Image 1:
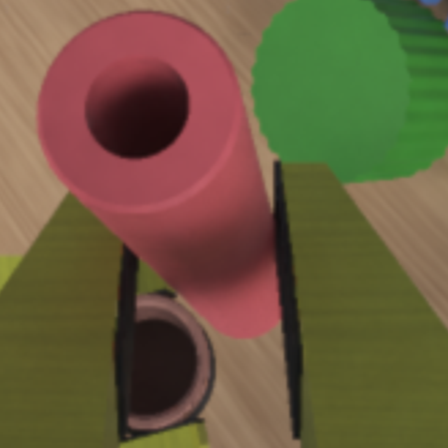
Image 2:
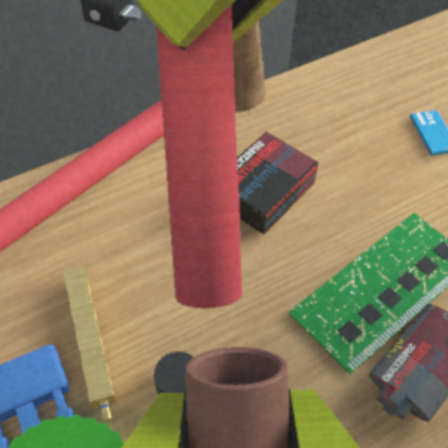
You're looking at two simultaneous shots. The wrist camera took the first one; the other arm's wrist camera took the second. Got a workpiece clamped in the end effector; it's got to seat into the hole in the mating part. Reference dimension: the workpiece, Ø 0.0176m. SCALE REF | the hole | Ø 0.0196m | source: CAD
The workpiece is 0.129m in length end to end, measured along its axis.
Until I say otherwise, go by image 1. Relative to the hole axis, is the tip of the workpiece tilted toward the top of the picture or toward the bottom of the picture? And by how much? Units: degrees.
0 deg
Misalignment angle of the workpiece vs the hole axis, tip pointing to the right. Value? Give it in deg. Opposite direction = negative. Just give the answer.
5
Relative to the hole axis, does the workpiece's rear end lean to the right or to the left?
Left
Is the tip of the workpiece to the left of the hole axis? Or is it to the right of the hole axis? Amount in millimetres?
Right, 18.3 mm
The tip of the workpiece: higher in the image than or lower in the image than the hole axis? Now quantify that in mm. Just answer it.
Higher, 11.5 mm
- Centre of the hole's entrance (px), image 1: [146, 359]
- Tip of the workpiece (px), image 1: [243, 288]
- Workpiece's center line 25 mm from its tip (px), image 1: [232, 270]
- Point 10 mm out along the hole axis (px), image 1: [143, 355]
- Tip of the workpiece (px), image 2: [208, 295]
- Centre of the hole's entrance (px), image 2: [236, 365]
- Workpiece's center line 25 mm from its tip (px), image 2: [203, 202]
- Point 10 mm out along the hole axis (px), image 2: [235, 324]
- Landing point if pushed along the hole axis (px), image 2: [210, 334]
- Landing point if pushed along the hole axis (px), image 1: [241, 295]
